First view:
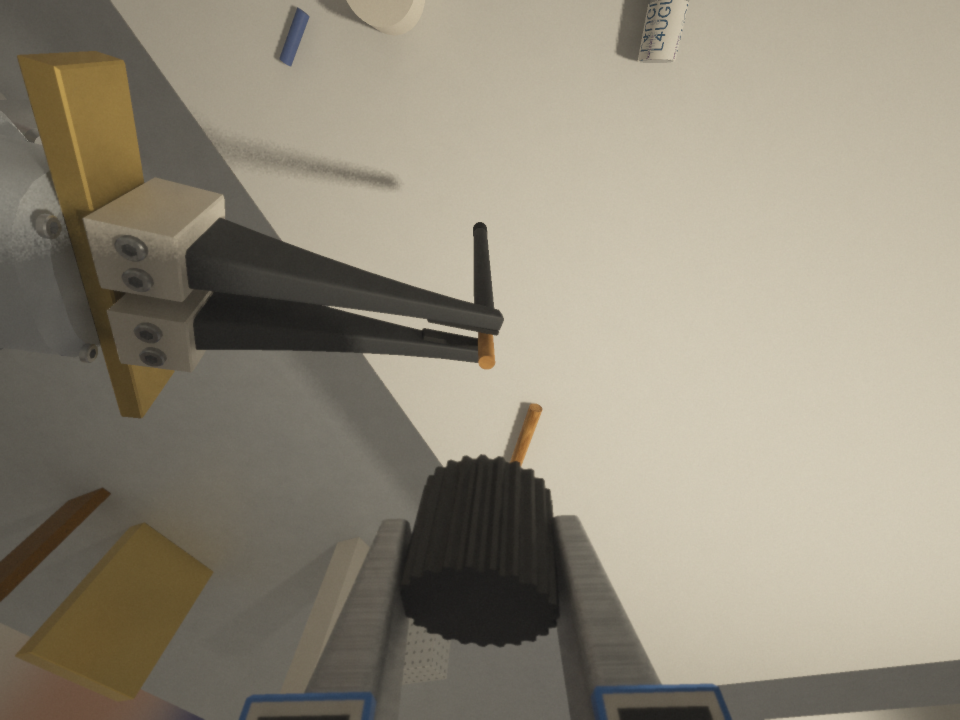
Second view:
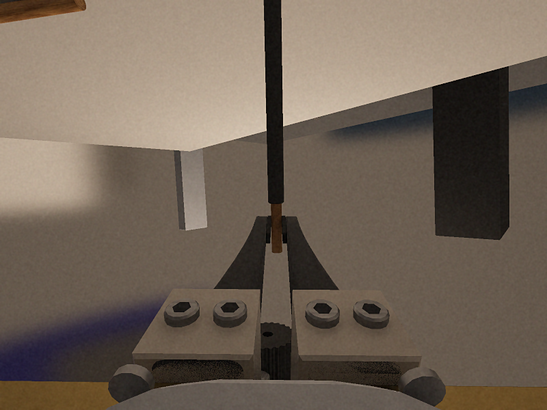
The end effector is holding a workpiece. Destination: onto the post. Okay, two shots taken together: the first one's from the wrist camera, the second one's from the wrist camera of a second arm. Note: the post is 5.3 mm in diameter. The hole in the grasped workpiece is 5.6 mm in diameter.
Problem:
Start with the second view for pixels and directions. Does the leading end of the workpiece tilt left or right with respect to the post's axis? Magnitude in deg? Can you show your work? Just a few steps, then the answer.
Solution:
Leading end at (267,334)
20 mm back along its center line: (268,371)
If it were straight, that would be at (268,368)
The difference has a component of 0.3 px left
At about 1.86 px/mm, that's 0.3 / 1.86 = 0.2 mm
Its tail end leans asin(0.2 / 20) = 1° that way, so its leading end points right
Final answer: 1° right
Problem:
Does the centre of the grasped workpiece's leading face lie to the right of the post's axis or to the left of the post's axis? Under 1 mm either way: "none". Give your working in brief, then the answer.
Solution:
Leading end at (267,334), post at (277,251)
Gap along the axis ≈ 45.4 mm
Pushed straight on, it lands at (265,251)
Its miss has a component of 11.1 px left
Scale that way ≈ 1.97 px/mm
Offset = 11.1 / 1.97 = 5.6 mm
Final answer: Left
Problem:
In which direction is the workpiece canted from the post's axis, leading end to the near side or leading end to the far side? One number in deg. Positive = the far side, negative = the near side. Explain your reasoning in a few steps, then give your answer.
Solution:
Leading end at (267,334)
20 mm back along its center line: (268,371)
If it were straight, that would be at (268,368)
The difference has a component of 3.1 px to the near side
At about 1.34 px/mm, that's 3.1 / 1.34 = 2.3 mm
Its tail end leans asin(2.3 / 20) = 7° that way, so its leading end points to the far side
Final answer: 7
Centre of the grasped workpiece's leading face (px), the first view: (487,499)
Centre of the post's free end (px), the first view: (486,362)
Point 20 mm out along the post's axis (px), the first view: (489,405)
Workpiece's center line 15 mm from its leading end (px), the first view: (481,563)
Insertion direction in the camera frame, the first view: [-0.02, -0.58, 0.81]
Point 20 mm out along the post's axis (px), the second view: (277,289)
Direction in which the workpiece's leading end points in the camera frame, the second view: [-0.01, -1.00, -0.02]
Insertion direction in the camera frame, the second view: [-0.02, -0.99, -0.13]
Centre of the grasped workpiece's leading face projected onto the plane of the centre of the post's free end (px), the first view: (482,376)
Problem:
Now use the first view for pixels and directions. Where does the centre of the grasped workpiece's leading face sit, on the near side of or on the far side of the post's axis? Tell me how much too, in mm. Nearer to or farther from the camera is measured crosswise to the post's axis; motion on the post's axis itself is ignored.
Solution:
5.5 mm to the far side
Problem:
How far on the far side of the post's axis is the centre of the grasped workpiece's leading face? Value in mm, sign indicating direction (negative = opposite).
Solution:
5.5
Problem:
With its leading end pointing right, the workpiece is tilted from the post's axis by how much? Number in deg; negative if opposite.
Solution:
6
